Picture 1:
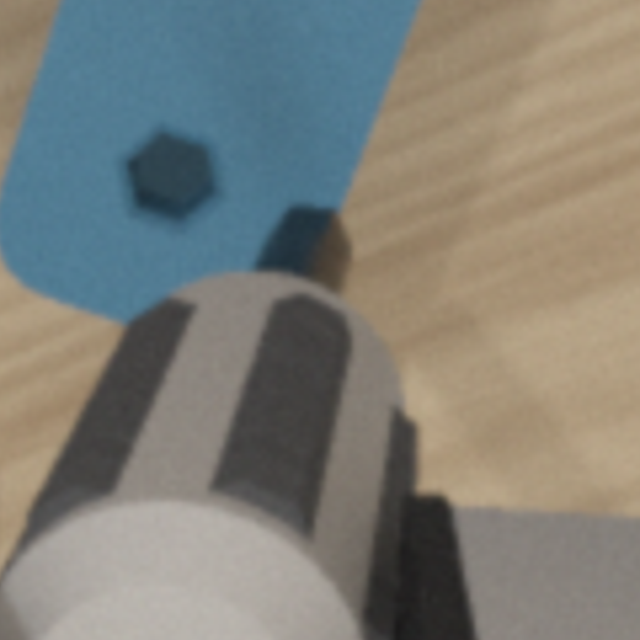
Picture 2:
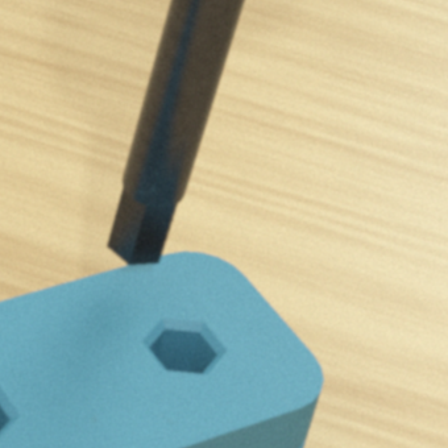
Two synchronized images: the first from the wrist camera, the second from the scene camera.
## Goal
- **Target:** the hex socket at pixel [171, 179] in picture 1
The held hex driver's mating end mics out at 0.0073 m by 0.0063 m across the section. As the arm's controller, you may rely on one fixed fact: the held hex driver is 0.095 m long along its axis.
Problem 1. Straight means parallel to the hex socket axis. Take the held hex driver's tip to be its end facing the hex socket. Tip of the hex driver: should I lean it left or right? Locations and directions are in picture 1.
Left.
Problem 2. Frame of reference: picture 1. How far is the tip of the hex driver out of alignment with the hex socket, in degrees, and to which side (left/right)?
5.2 degrees, right
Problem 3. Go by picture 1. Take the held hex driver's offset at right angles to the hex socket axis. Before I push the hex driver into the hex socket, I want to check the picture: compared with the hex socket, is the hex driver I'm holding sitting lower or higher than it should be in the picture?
lower
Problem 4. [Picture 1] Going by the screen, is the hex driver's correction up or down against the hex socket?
The correction is up on the screen.
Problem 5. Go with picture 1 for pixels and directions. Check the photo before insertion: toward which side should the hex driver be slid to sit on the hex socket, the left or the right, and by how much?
The left, 11.5 mm
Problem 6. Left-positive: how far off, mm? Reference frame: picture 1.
-11.5 mm
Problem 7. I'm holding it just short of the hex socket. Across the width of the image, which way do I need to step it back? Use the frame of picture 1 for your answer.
To the left.
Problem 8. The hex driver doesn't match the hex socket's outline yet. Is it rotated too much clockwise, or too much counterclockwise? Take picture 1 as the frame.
It's rotated too much counterclockwise.
